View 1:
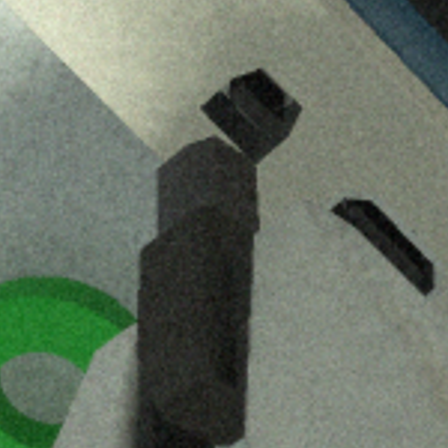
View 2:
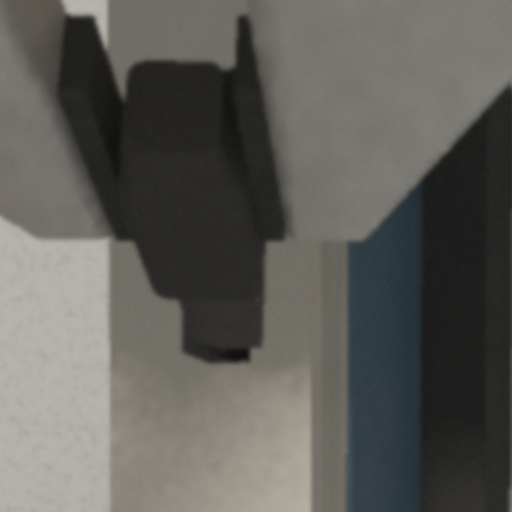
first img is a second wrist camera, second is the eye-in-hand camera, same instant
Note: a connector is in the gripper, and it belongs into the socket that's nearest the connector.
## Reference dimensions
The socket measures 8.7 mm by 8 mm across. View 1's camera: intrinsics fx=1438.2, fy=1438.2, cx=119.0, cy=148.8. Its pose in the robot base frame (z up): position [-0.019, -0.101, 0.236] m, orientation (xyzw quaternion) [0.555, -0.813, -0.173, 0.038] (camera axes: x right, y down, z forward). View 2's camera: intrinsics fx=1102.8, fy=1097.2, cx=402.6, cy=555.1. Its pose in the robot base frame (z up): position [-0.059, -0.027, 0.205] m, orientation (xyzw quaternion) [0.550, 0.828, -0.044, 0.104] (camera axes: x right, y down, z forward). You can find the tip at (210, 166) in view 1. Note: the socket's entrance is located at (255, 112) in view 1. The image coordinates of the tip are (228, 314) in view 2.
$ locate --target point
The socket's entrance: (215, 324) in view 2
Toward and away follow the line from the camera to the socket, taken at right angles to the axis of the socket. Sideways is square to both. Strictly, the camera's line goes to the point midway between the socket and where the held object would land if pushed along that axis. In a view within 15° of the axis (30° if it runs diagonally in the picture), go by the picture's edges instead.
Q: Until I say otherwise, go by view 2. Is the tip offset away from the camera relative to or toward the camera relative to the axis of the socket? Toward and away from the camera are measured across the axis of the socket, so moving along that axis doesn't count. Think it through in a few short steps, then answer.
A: View 2: tip at (228, 314), socket at (215, 324)
View 1: tip at (210, 166), socket at (255, 112)
Let g be the gap along the axis, d the offset away from view 2's camera, and s the offset downward in view 2
s ≈ -1.5 mm
In view 2 it looks -0.8 mm out along the axis: 0.41 g + 0.91 d + 0.01 s = -0.8
In view 1 it looks 6.1 mm out along the axis: 0.3 g - 0.43 d - 0.85 s = 6.1
Solving: g = 9.0 mm, d = -4.9 mm
=> toward
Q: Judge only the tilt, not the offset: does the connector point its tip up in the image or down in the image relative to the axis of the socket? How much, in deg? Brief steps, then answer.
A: Tip at (228, 314)
30 mm back along its center line: (174, 112)
If it were straight, that would be at (79, 246)
The difference has a component of 163.7 px up in the image
At about 13.43 px/mm, that's 163.7 / 13.43 = 12.2 mm
Its rear end leans asin(12.2 / 30) = 24° that way, so its tip points down in the image
=> down, 24°
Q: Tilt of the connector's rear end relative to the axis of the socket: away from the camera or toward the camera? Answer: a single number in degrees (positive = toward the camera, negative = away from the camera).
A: 4
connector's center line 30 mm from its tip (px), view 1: (216, 405)
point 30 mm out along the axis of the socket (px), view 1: (240, 216)
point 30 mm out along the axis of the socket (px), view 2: (78, 266)
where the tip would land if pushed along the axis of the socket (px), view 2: (258, 328)
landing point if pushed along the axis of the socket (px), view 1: (216, 138)
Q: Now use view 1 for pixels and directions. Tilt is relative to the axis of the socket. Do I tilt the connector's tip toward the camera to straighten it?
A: No.
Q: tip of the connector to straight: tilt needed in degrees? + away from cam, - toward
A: +23°
